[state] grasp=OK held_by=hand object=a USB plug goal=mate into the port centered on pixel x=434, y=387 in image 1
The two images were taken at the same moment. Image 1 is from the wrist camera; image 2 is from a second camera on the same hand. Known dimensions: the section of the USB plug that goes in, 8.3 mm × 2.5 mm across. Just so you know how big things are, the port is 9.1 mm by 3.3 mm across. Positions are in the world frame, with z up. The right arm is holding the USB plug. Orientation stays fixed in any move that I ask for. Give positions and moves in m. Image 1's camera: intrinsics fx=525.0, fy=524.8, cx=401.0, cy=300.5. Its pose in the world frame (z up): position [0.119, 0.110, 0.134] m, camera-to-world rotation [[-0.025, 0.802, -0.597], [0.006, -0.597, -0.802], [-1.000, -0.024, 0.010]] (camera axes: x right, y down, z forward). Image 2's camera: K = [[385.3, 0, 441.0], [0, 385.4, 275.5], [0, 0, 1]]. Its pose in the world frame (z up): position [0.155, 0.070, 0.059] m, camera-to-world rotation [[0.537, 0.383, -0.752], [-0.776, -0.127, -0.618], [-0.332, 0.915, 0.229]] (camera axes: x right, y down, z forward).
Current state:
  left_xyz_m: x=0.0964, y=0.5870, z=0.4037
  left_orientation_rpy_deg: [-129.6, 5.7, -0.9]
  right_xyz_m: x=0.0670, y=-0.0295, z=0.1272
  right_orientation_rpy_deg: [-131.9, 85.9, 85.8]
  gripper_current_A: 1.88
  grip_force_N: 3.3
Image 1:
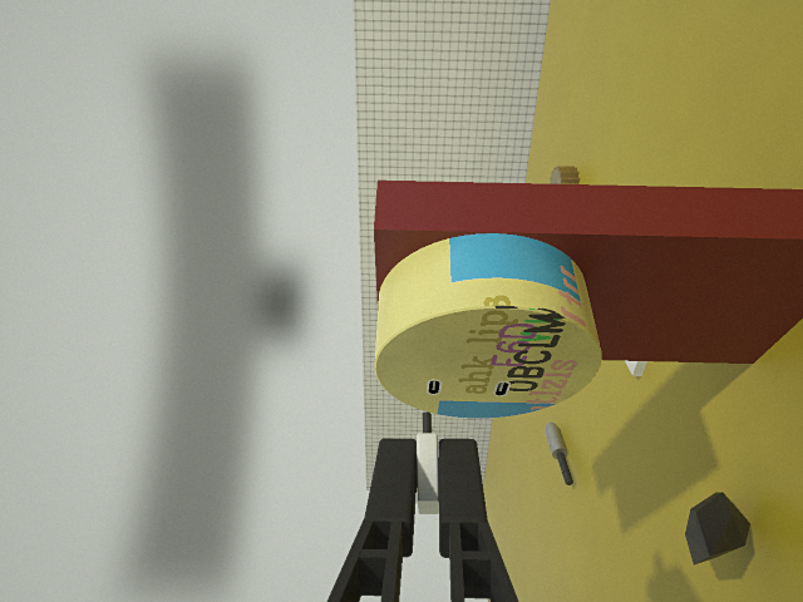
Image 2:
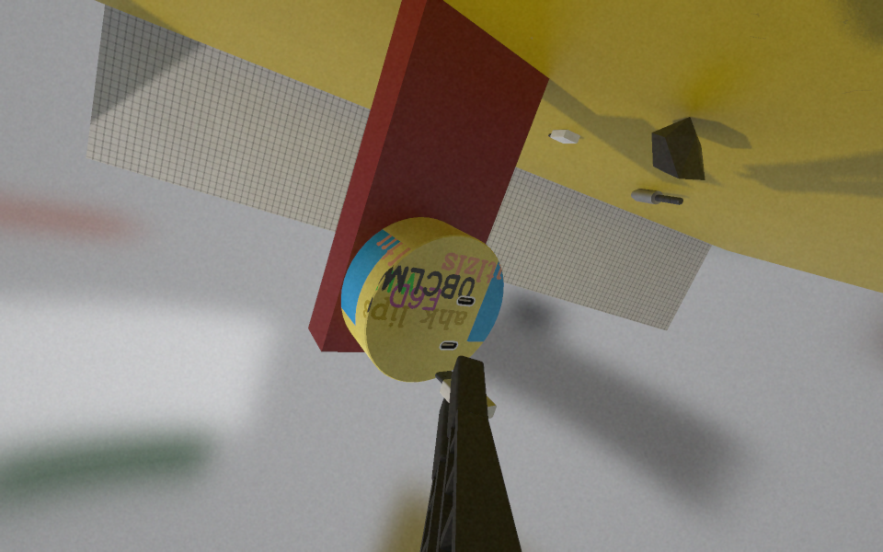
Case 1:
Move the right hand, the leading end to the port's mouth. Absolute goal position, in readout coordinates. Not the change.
x=0.0504, y=-0.0430, z=0.1243
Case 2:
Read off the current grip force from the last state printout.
3.3 N
